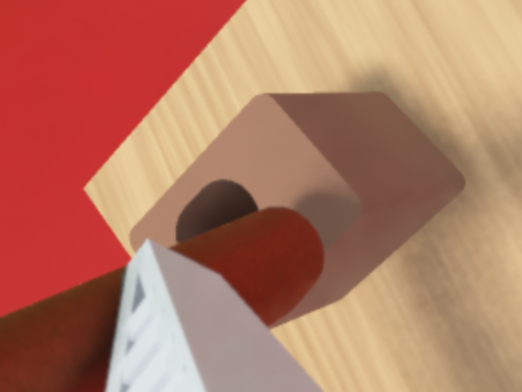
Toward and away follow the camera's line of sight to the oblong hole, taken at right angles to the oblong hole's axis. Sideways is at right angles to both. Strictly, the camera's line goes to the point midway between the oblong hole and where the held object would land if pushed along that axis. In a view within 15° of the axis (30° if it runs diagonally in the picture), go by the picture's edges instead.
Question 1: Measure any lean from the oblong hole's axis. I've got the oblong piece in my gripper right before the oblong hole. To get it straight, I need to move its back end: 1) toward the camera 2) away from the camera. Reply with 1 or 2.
2

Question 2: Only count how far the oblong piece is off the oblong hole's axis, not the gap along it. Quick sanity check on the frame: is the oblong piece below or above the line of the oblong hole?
Below

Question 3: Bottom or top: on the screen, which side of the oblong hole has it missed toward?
bottom

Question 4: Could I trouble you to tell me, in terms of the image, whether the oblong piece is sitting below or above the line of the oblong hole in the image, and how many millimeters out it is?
Below, 8 mm

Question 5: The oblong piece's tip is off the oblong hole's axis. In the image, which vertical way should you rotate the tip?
Down

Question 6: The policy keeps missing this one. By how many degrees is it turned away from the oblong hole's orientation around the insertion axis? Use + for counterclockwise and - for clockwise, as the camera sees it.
6°

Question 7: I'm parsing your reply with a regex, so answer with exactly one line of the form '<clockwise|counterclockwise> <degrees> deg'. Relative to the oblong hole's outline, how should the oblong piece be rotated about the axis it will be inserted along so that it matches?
clockwise 6 deg

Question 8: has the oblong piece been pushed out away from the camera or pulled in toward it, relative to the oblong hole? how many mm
pulled in toward the camera, 20 mm
